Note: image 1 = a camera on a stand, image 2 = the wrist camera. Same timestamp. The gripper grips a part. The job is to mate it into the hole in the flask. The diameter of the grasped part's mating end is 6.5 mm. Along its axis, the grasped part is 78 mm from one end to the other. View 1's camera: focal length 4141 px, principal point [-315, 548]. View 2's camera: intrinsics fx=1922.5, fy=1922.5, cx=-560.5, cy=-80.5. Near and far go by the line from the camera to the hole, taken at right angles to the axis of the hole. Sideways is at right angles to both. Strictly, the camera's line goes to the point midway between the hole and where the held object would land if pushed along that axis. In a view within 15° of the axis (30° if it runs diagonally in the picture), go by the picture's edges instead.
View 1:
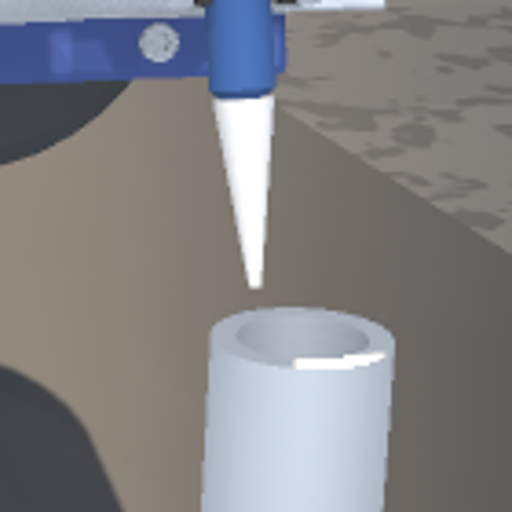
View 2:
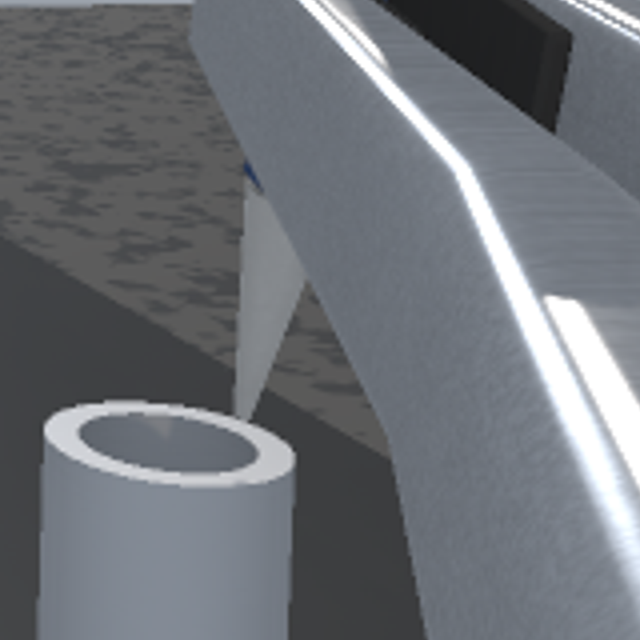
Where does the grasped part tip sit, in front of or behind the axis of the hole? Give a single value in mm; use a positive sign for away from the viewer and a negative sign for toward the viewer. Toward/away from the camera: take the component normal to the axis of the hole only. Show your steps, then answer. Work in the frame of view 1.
View 1: tip at [255, 287], hole at [302, 337]
View 2: tip at [242, 415], hole at [167, 441]
Let g be the gap along the axis, d the offset away from view 1's camera, and s the offset to the right in view 1
s ≈ -5.3 mm
In view 1 it looks 5.1 mm out along the axis: 0.94 g + 0.33 d = 5.1
In view 2 it looks 2.8 mm out along the axis: 0.95 g - 0.32 d - 0.02 s = 2.8
Solving: g = 4.1 mm, d = 3.8 mm
=> 3.8
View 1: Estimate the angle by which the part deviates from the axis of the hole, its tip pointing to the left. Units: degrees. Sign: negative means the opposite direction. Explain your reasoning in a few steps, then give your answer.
Tip at [255, 287]
20 mm back along its center line: [243, 99]
If it were straight, that would be at [265, 106]
The difference has a component of 23.1 px to the left
At about 9.57 px/mm, that's 23.1 / 9.57 = 2.4 mm
Its rear end leans asin(2.4 / 20) = 7° that way, so its tip points to the right
=> -7
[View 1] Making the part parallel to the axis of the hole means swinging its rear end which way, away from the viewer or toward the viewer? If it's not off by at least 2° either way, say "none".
Toward
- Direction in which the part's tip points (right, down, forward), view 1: [0.08, 0.99, 0.15]
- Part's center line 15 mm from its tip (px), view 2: [278, 248]
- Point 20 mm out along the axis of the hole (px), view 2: [175, 203]
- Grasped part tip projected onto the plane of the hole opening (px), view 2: [240, 465]
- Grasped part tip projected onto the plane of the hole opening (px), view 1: [253, 323]
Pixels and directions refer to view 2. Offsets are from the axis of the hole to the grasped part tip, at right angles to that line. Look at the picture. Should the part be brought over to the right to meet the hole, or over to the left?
left
